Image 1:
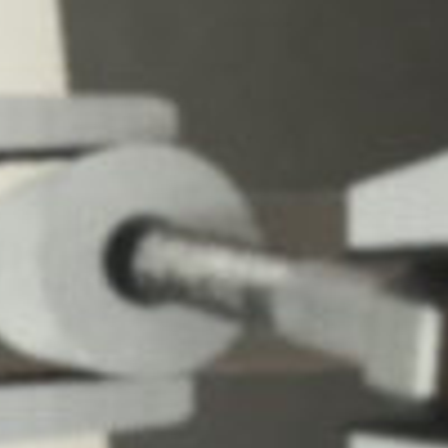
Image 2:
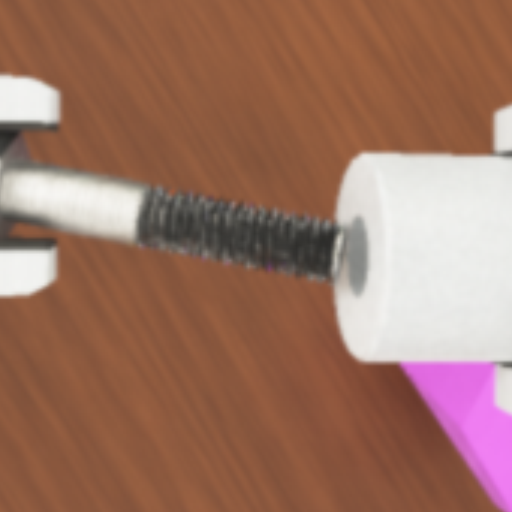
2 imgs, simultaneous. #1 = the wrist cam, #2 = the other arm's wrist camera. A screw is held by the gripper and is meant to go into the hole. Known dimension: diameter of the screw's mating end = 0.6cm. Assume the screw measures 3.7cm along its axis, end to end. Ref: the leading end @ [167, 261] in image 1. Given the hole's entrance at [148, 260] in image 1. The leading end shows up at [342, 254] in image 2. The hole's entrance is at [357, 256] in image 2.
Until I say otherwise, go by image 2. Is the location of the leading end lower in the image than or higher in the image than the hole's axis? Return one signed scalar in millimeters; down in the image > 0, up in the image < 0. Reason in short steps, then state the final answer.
Leading end at [342, 254], hole at [357, 256]
Gap along the axis ≈ 1.1 mm
Pushed straight in, it lands at [354, 254]
Its miss has a component of 1.8 px up in the image
Scale that way ≈ 11.43 px/mm
Offset = 1.8 / 11.43 = 0.2 mm
Answer: -0.2
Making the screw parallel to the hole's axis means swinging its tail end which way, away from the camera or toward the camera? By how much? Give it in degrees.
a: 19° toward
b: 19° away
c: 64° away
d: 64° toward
a
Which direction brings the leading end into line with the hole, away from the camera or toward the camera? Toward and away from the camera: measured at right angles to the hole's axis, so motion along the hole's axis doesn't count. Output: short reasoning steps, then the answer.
Leading end at [342, 254], hole at [357, 256]
Gap along the axis ≈ 1.1 mm
Pushed straight in, it lands at [354, 254]
Its miss has a component of 3.6 px away from the camera
Scale that way ≈ 2.99 px/mm
Offset = 3.6 / 2.99 = 1.2 mm
Answer: toward
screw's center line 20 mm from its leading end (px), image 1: [324, 305]
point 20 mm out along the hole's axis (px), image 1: [209, 257]
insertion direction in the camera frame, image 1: [-0.13, 0.07, 0.99]
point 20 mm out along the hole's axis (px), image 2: [129, 252]
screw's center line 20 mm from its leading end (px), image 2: [124, 211]
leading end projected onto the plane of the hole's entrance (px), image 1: [164, 261]
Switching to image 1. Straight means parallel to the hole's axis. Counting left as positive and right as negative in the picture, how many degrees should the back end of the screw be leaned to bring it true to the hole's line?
19°
